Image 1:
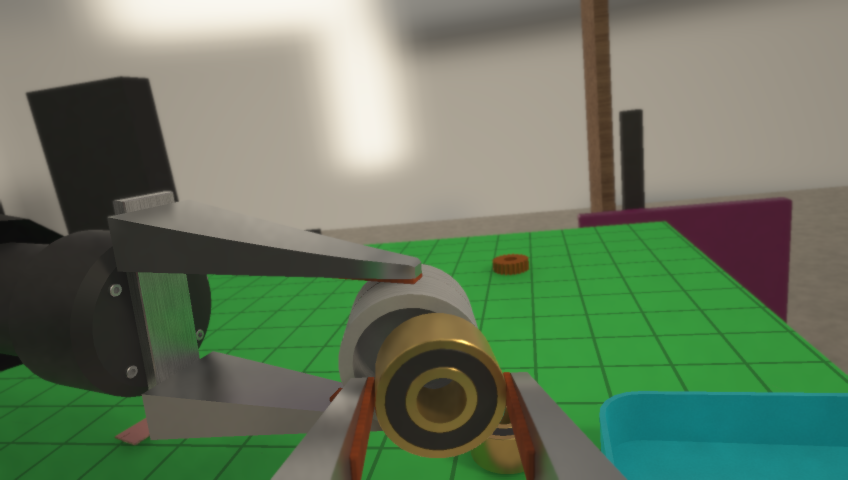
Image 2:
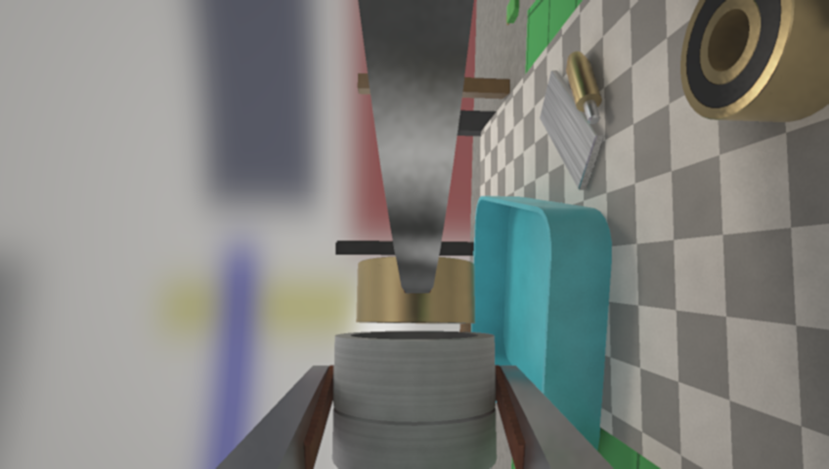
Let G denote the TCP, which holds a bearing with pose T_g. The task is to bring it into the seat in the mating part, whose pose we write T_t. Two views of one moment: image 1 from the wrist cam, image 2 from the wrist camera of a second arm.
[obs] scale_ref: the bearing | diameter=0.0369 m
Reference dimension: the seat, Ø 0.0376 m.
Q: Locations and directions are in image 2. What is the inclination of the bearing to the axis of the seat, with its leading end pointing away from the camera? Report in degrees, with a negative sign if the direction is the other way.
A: -3

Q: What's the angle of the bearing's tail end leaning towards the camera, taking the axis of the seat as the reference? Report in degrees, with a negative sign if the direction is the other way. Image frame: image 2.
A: -3

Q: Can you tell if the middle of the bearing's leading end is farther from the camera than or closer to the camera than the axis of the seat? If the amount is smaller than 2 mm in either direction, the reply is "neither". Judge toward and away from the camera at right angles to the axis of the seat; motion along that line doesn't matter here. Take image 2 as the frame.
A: Farther

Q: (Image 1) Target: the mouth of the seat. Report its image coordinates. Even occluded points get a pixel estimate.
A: [412, 363]

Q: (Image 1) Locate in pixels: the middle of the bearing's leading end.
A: [434, 368]

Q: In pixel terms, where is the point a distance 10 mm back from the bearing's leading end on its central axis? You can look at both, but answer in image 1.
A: [438, 385]

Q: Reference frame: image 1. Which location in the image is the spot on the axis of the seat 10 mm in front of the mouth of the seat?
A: [412, 379]

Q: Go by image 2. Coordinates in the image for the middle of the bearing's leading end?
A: [415, 322]

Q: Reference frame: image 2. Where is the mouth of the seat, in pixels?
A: [414, 334]

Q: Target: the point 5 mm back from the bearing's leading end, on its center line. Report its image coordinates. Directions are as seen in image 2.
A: [415, 306]

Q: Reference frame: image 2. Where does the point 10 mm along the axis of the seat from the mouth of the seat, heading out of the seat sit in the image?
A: [414, 300]

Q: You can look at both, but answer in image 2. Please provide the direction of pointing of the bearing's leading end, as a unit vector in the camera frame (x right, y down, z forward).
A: [-0.01, 0.98, -0.19]

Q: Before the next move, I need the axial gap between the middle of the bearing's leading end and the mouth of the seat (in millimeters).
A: 3

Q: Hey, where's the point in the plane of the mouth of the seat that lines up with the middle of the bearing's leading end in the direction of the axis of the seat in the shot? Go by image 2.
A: [415, 333]

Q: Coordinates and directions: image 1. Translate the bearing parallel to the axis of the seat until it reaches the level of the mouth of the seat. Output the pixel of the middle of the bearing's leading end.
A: [434, 363]
